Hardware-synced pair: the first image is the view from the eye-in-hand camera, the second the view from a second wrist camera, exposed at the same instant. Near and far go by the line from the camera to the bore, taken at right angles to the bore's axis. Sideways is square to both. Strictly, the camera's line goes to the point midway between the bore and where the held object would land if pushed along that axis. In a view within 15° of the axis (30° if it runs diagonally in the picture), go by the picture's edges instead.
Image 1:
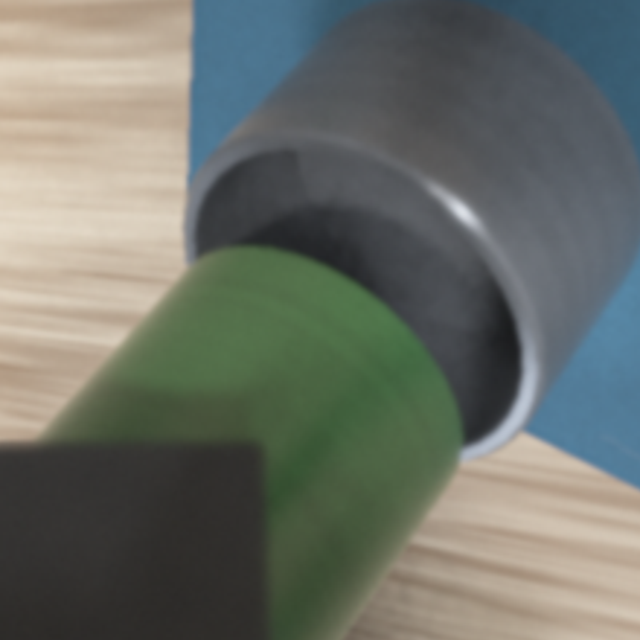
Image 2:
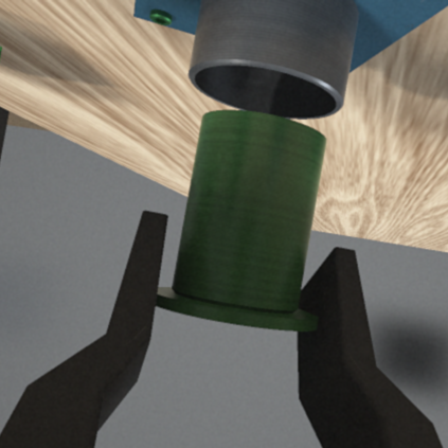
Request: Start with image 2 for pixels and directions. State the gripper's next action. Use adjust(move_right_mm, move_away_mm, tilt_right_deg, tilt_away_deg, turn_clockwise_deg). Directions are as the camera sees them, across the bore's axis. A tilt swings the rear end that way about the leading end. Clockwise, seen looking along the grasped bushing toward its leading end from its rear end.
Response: adjust(-0.9, 0.6, 0, 0, 0)
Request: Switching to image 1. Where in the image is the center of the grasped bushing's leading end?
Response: (310, 387)
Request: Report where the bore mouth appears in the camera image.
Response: (351, 312)
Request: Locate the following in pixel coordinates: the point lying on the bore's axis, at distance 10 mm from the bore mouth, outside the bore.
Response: (276, 406)
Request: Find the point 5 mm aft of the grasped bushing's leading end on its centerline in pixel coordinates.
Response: (271, 436)
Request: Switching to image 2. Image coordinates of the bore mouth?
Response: (265, 94)
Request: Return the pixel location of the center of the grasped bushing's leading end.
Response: (264, 131)
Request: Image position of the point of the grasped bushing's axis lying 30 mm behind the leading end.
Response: (236, 292)
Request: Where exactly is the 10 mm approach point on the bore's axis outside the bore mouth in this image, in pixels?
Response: (256, 148)
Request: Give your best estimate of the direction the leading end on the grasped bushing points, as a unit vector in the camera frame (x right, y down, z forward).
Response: [0.17, -0.98, 0.02]
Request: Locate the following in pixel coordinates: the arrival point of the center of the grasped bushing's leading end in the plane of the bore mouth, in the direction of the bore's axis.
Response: (270, 94)
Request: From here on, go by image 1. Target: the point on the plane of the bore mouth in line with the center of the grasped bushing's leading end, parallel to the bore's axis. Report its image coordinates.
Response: (359, 325)
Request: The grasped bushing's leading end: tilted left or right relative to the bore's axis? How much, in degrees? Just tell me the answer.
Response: 0°
